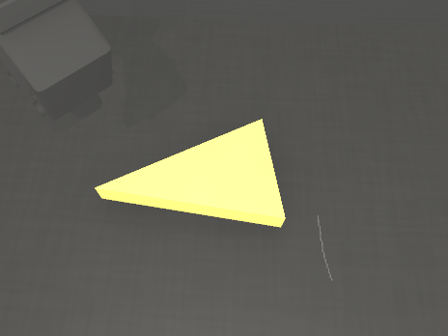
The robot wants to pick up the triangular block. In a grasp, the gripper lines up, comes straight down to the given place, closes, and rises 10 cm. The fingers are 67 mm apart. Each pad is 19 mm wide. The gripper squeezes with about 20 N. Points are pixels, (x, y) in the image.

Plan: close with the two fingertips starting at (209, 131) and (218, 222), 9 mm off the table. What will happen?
It's held firmly, and lifts cleanly.
